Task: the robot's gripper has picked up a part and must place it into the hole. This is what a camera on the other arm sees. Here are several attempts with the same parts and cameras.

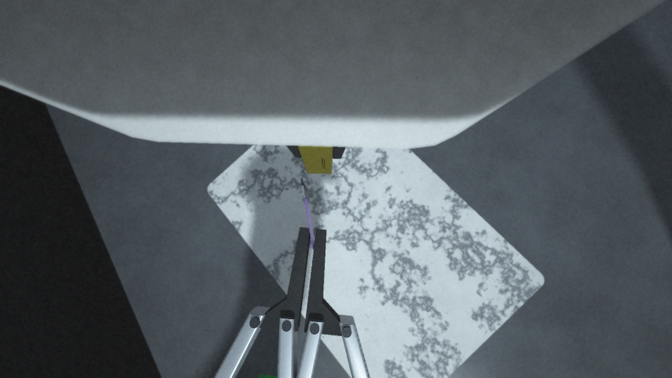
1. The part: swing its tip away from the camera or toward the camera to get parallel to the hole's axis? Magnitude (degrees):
toward, 1 deg
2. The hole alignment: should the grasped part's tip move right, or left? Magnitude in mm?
right, 10.9 mm
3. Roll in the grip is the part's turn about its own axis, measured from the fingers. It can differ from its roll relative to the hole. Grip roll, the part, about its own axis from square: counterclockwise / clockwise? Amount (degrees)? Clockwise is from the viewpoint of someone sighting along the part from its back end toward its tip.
0 deg
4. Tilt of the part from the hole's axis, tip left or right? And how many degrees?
left, 12 deg
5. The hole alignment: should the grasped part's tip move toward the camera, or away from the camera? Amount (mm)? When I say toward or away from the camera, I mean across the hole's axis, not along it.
away, 5.2 mm
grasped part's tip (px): (303, 183)

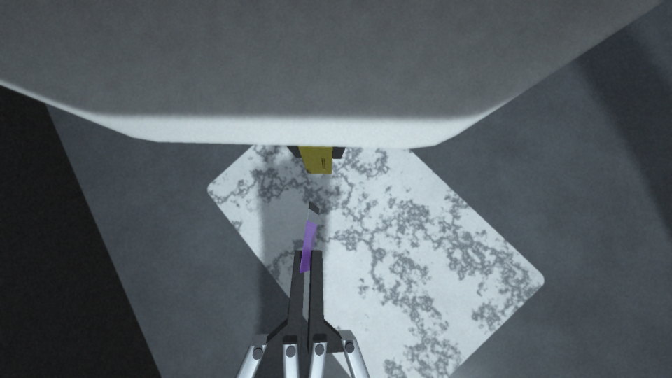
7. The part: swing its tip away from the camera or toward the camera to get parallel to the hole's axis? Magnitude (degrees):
toward, 2 deg
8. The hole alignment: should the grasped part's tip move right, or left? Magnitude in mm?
right, 4.2 mm
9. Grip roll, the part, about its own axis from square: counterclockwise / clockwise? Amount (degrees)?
counterclockwise, 20 deg
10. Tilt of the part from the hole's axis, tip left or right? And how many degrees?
right, 6 deg
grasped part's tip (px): (314, 205)

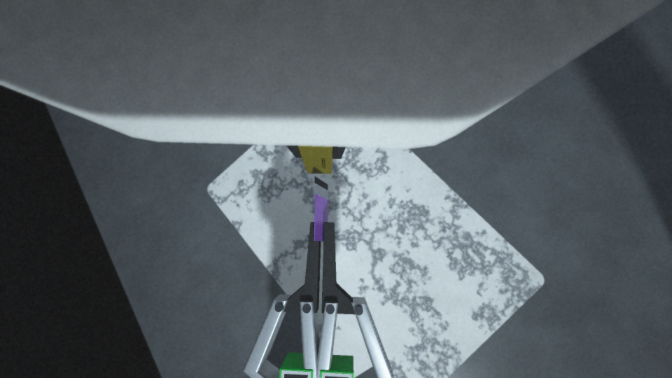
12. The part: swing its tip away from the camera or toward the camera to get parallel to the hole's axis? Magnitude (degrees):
toward, 1 deg
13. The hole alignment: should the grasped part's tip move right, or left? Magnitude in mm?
right, 0.7 mm
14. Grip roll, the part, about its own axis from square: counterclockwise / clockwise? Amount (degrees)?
counterclockwise, 14 deg
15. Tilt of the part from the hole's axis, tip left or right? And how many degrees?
left, 2 deg
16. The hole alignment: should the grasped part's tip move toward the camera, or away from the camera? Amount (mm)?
toward, 8.1 mm
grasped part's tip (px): (321, 180)
